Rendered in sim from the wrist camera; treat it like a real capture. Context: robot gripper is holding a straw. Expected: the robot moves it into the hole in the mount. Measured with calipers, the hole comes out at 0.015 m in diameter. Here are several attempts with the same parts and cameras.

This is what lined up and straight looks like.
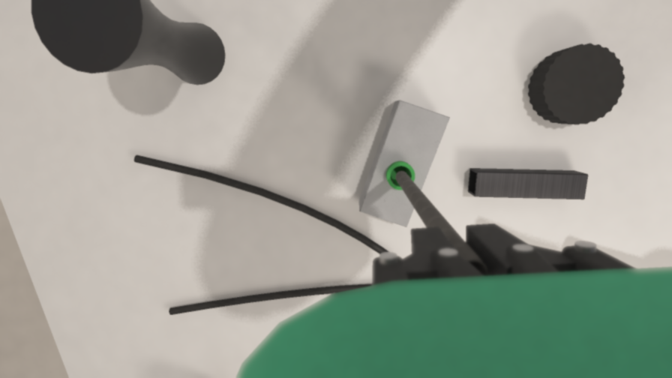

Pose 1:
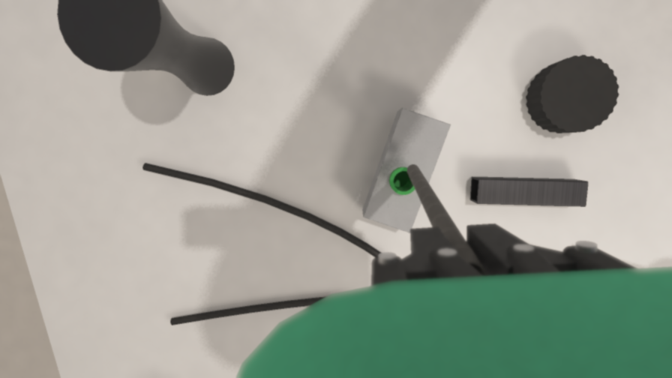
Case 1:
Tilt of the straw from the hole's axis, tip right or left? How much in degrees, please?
Right, 3 degrees
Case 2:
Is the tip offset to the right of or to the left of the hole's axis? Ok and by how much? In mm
Right, 5.1 mm
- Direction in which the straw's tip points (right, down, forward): [0.10, -0.23, 0.97]
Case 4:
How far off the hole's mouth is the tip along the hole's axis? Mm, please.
Unclear when looking along the axis: probably 0 to 22 mm. A side view would help.
